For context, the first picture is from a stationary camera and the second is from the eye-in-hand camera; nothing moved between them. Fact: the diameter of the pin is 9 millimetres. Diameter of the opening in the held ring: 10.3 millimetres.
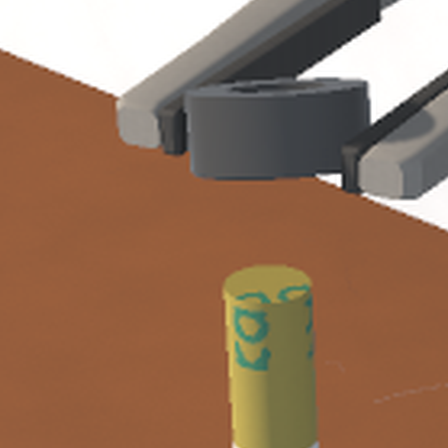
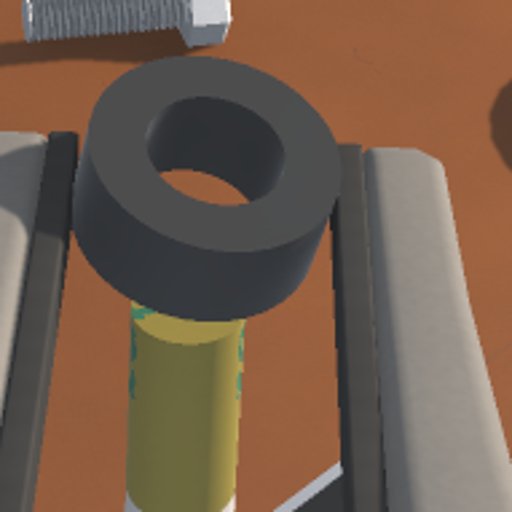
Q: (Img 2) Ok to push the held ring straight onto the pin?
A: Not yet. Swing the held ring's top 10° left and 14° farther from the camera, pivoting on its lower end. Shift the held ring 4 mm farther from the camera. Then push it straight on.
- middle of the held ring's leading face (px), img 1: (282,168)
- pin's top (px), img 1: (267,284)
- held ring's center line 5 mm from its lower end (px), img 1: (279,119)
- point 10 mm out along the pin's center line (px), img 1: (262,194)
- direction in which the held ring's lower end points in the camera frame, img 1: [0.05, 0.96, 0.29]
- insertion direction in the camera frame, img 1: [0.00, 0.83, 0.56]
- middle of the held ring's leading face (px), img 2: (192,222)
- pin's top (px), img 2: (188,307)
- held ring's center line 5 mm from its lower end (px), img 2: (206,178)
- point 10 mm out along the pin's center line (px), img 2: (192,202)
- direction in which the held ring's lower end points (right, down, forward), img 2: [-0.23, 0.73, 0.64]
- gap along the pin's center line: 11 mm
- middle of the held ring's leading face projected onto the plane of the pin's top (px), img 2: (187,342)
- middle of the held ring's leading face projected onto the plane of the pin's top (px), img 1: (287,267)
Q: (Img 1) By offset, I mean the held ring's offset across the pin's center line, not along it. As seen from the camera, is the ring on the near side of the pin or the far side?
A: far
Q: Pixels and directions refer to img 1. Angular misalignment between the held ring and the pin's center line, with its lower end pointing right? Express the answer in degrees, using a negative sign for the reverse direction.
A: 1
